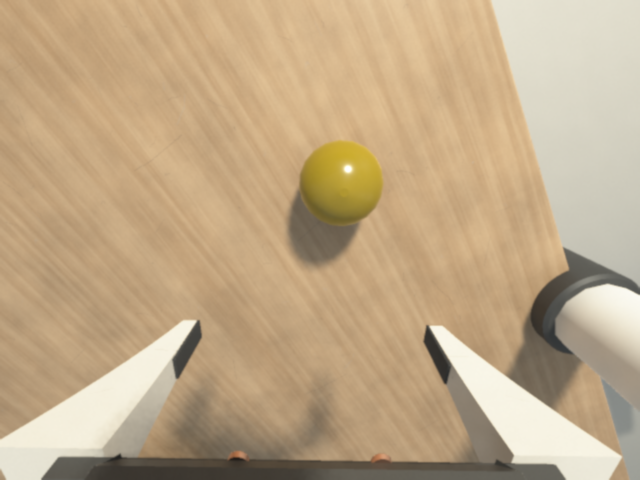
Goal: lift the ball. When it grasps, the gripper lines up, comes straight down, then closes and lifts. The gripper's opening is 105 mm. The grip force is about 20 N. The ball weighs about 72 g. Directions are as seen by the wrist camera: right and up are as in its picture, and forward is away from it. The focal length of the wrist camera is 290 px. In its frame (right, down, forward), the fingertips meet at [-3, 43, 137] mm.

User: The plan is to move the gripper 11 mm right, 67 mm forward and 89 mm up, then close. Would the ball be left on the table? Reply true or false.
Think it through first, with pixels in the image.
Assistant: Open fingertips: [255, 172] and [405, 176]
Their height above the table: 38 mm
Way in: clear.
The fingers overlap it by 23 mm from their tips.
Width at the pads: 58 mm
Once gripped, the pads press on it about 15° from head-on.
Weight: about 72 g
Center of mass: [340, 184], 8 mm horizontally from the middle of where it's gripped
The pads can hold that.
Answer: false

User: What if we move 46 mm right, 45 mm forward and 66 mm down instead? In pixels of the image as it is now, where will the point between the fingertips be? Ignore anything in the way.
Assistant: [388, 413]

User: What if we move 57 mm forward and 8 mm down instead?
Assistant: [314, 315]

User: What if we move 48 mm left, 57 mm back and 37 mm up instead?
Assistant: [133, 261]

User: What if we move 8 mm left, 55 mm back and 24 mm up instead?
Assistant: [279, 308]
